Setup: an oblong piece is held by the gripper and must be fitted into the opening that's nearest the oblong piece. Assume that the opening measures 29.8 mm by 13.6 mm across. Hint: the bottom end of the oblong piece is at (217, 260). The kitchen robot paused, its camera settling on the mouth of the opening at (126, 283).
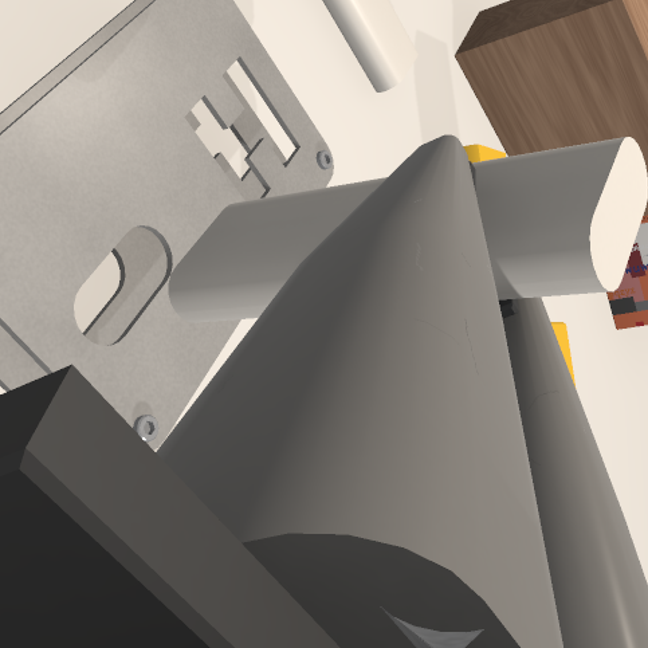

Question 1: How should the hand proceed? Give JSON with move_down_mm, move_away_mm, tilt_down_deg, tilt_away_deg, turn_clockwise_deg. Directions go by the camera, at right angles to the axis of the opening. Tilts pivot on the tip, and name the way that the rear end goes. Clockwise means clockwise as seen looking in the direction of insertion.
{"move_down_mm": 0.0, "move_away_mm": 0.6, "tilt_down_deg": -5, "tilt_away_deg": 3, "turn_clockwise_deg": 0}
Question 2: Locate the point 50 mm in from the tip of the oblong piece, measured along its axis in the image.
(441, 233)
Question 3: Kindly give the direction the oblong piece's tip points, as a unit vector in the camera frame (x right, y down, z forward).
[-0.84, 0.11, 0.53]
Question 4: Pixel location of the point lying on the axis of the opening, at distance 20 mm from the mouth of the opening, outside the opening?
(196, 265)
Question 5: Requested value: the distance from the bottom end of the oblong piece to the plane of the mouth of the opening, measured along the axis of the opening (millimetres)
26 mm
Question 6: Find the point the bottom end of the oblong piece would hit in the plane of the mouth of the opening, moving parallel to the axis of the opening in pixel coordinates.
(124, 284)
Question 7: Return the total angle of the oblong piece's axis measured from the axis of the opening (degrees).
6°
